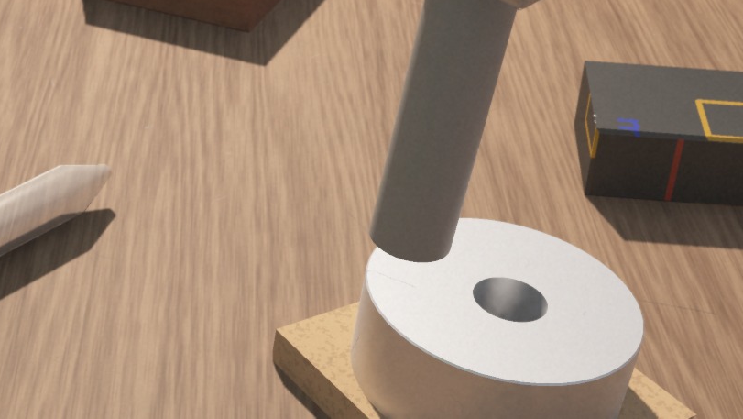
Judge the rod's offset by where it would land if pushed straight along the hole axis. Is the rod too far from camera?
No
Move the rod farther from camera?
Yes
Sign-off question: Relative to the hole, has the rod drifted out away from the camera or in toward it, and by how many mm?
In toward the camera, 25.4 mm
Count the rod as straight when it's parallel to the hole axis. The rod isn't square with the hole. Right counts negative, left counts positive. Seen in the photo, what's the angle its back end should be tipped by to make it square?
2°
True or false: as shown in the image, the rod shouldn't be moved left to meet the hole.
True
